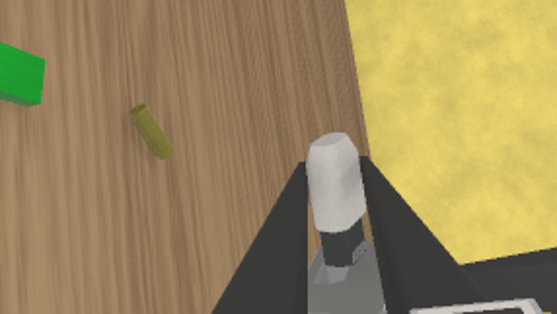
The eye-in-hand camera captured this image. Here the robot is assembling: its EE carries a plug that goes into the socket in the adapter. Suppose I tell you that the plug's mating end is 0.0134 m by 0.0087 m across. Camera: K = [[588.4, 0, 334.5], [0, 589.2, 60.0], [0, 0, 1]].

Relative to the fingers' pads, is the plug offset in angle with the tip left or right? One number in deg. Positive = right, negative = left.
4
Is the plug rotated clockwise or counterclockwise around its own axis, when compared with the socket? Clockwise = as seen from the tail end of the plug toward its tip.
Clockwise
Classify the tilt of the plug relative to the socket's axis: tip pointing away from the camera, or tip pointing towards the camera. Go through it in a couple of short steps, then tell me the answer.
If it were straight, the plug would be seen about 58° from end-on
It's seen about 63° from end-on
Its tail end leans 63 - 58 = 5° away from the camera, so its tip points towards the camera
=> Towards
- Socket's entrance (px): (333, 269)
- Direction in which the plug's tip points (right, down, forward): [0.15, 0.98, 0.15]
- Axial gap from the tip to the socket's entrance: 3.4 mm
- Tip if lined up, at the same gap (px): (332, 260)
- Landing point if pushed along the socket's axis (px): (349, 266)
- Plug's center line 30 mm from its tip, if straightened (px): (334, 167)
